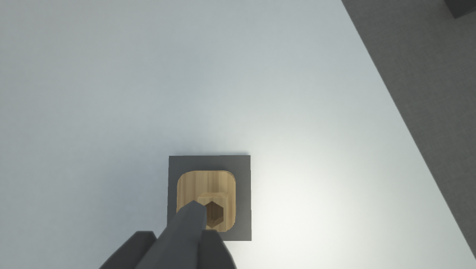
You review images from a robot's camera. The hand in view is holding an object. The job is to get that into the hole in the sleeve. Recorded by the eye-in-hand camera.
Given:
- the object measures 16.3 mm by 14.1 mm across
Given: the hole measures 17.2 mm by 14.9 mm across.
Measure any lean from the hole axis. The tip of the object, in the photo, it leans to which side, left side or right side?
left

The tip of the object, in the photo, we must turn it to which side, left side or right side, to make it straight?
right

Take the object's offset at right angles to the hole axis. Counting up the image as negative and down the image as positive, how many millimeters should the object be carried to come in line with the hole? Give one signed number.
+6 mm

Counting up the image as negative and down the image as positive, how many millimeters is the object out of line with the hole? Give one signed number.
-6 mm

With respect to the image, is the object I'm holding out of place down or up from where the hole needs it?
up

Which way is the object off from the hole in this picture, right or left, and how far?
Left, 7 mm

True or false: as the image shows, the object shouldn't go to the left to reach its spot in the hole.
True
